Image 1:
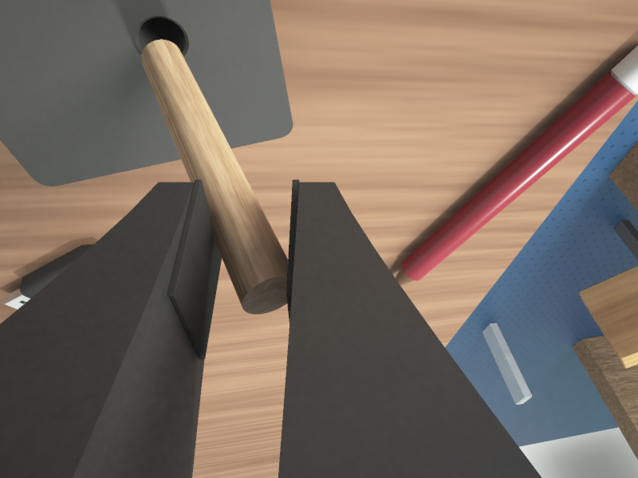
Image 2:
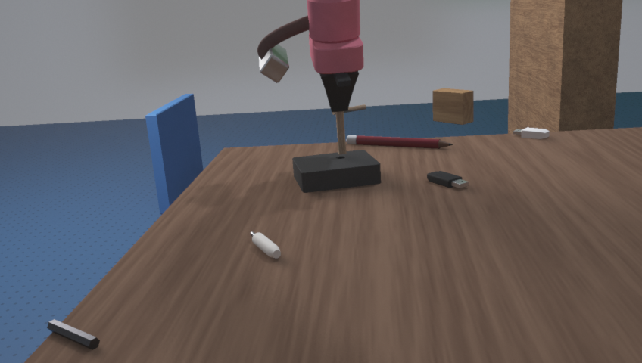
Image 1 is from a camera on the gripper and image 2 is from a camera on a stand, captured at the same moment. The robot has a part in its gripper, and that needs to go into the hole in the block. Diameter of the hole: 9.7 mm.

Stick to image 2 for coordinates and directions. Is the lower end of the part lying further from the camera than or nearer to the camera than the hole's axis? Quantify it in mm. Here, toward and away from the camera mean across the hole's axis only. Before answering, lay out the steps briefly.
Image 2: tip at [342, 154], hole at [340, 157]
Image 1: tip at [161, 58], hole at [162, 41]
Let g be the gap along the axis, d the offset away from image 2's camera, and s the offset to the right in image 2
s ≈ 2.1 mm
In image 2 it looks 3.3 mm out along the axis: 0.97 g + 0.25 d = 3.3
In image 1 it looks -0.1 mm across the axis (right is positive): 0.99 d + 0.15 s = -0.1
Solving: g = 3.5 mm, d = -0.4 mm
Answer: 0.4 mm nearer
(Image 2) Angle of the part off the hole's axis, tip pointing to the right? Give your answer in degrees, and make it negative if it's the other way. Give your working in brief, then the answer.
Tip at [342, 154]
30 mm back along its center line: [340, 126]
If it were straight, that would be at [340, 127]
The difference has a component of 0.3 px to the left
At about 0.92 px/mm, that's 0.3 / 0.92 = 0.3 mm
Its tail end leans asin(0.3 / 30) = 1° that way, so its tip points to the right
Answer: +1
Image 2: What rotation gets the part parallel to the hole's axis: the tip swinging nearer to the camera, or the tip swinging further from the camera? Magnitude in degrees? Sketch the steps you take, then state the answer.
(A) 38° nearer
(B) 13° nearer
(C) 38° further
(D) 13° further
If it were straight, the part would be seen about 76° from end-on
It's seen about 89° from end-on
Its tail end leans 89 - 76 = 13° further from the camera, so its tip points nearer to the camera
Answer: D
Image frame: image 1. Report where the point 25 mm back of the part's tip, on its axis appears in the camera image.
[194, 128]
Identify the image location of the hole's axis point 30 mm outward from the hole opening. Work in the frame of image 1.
[161, 128]
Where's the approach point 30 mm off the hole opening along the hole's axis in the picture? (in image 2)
[339, 130]
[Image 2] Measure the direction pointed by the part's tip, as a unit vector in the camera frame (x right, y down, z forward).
[0.07, 1.00, 0.06]
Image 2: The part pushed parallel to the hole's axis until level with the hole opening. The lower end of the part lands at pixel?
[342, 157]
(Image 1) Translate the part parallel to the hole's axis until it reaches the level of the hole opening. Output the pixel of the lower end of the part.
[162, 50]
